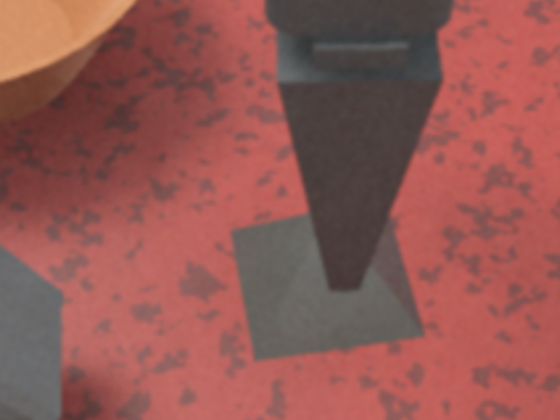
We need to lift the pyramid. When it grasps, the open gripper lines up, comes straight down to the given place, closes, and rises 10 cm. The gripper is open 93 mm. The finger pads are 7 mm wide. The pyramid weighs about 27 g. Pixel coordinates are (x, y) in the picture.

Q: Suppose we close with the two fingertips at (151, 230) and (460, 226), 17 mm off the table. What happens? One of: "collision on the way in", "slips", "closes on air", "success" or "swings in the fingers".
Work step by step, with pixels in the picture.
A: Way in: clear.
The fingers overlap it by 12 mm from their tips.
They meet a corner or a slope.
That's too steep for friction to hold.
Answer: slips
